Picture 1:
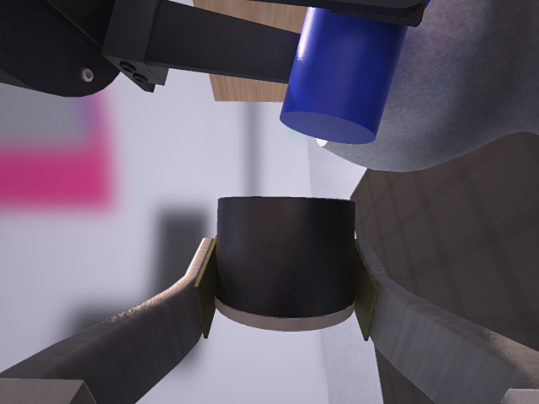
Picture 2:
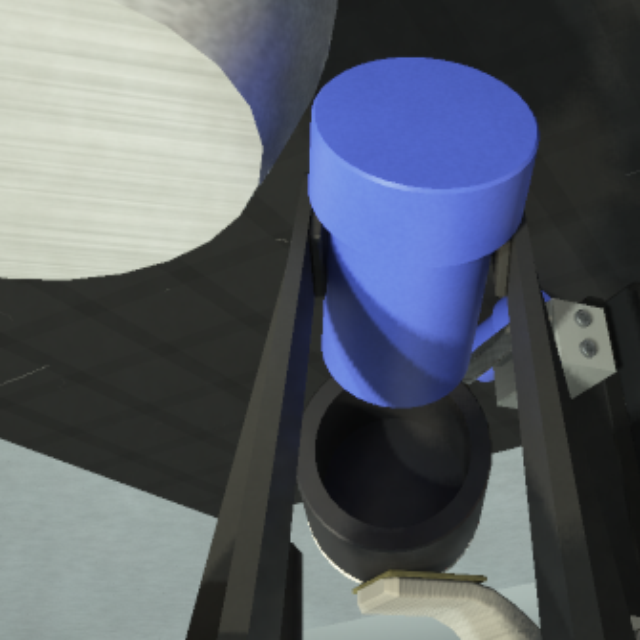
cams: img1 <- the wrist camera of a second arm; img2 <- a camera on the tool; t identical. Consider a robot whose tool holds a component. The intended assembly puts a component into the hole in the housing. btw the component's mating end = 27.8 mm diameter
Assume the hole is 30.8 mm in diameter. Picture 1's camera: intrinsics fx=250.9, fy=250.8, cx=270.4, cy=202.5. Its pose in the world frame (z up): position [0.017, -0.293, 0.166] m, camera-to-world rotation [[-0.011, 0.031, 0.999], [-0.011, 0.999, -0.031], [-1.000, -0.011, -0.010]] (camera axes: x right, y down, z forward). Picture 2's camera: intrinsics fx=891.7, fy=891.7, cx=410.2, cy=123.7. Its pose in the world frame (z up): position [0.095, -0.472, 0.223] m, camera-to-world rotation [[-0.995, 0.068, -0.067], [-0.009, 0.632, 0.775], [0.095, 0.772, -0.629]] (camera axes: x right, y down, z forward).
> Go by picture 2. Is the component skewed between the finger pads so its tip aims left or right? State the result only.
Left
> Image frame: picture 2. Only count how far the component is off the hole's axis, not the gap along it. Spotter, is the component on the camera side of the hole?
No
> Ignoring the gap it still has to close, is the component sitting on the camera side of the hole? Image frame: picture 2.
No
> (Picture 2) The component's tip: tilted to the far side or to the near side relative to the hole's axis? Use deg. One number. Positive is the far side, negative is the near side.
-14
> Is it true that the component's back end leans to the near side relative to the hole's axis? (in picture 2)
No
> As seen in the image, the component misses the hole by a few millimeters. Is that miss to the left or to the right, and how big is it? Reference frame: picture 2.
To the right, 1.0 mm
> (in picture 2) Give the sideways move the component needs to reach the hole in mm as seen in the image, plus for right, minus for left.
-1.0 mm
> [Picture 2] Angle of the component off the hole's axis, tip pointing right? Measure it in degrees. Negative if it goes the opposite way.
-5
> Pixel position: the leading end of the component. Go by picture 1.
[325, 129]
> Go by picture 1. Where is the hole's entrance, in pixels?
[285, 200]
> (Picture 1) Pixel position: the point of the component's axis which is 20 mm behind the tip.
[344, 60]
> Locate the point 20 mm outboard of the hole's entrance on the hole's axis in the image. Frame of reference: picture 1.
[287, 133]
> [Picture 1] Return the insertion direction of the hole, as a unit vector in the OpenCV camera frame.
[-0.02, 1.00, -0.03]
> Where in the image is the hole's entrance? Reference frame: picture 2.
[393, 445]
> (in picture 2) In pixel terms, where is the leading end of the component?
[396, 345]
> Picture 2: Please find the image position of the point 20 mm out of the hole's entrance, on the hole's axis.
[392, 404]
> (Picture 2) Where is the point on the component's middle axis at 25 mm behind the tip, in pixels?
[409, 248]
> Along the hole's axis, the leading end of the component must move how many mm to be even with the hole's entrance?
20.7 mm
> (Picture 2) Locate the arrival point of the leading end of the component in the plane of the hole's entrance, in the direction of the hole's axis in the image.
[397, 390]
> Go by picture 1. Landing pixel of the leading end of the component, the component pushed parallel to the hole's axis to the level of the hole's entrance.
[324, 201]
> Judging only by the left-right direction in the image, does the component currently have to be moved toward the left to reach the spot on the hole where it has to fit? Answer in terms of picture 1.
Yes
